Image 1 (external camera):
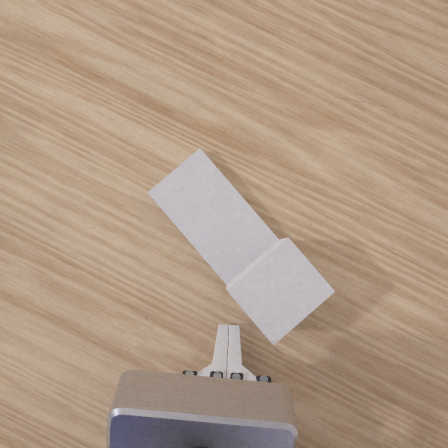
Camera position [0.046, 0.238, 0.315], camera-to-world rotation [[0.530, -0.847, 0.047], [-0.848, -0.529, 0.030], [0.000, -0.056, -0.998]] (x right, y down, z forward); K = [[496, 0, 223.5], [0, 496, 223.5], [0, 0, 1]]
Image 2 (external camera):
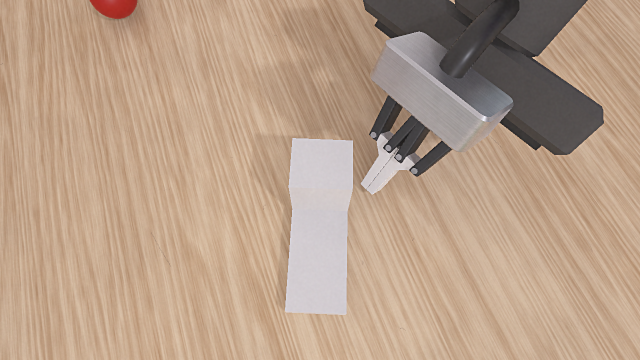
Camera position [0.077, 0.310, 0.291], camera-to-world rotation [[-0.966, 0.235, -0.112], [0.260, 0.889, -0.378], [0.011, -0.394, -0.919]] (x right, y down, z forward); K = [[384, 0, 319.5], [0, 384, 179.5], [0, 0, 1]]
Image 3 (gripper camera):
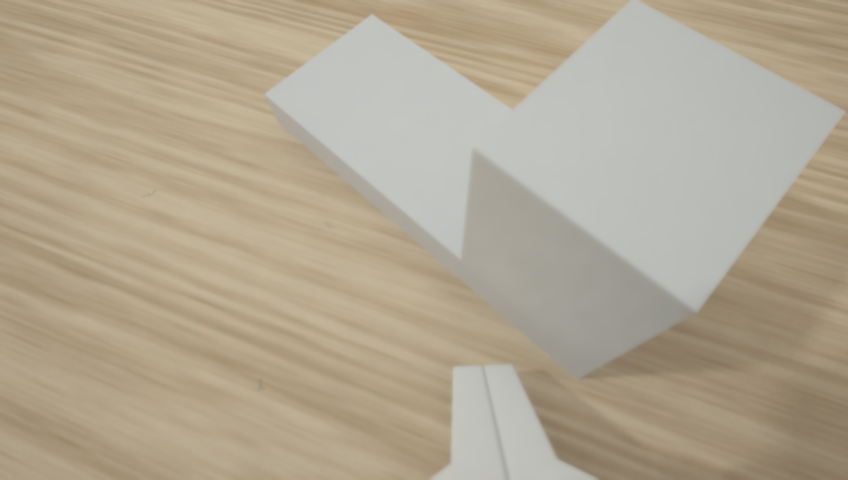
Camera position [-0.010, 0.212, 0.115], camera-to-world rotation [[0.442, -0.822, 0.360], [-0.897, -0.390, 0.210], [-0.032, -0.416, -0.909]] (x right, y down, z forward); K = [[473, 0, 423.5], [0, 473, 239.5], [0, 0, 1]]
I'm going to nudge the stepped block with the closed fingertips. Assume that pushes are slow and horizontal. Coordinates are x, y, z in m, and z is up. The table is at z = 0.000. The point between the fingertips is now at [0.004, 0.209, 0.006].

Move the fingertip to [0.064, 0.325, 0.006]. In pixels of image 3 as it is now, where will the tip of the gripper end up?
[220, 54]

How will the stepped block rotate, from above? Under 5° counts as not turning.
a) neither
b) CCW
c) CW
a

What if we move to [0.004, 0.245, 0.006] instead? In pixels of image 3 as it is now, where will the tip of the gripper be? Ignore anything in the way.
[343, 329]
